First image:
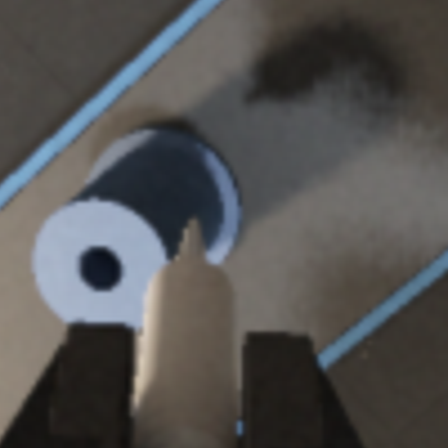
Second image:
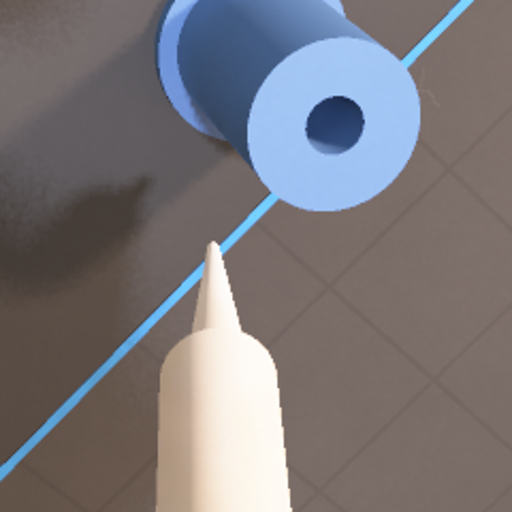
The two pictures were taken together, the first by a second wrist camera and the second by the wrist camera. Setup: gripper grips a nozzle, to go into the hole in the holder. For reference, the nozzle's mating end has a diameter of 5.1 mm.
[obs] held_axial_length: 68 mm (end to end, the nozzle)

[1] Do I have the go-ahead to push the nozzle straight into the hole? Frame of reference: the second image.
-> No. Tilt the nozzle's tail end 15° to the right, pivoting on its tip. Shift the nozzle 13.4 mm to the right and 8.4 mm toward the top of the picture. Then slide it straight in.

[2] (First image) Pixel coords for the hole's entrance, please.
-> [100, 268]

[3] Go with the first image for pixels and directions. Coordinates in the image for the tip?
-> [194, 222]

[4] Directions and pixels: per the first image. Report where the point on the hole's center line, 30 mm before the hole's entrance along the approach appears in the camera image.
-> [10, 359]

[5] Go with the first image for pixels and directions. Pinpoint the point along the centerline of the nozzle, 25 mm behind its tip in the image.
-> [190, 297]

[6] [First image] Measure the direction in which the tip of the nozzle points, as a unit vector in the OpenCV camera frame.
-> [0.09, -0.21, 0.97]

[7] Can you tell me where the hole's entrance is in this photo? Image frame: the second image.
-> [335, 125]

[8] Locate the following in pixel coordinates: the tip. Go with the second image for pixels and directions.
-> [213, 247]

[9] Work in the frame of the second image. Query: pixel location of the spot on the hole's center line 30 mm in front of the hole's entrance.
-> [463, 248]

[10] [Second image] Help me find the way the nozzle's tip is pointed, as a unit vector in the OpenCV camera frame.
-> [-0.03, -0.29, 0.96]

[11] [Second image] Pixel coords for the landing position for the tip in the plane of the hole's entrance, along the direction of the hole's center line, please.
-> [196, 224]

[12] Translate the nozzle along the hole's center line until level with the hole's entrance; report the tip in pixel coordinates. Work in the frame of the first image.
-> [206, 208]

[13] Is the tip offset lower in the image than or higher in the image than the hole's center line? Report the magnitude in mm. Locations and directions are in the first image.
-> 9.0 mm higher

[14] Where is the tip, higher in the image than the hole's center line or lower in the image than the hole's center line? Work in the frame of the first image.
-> higher
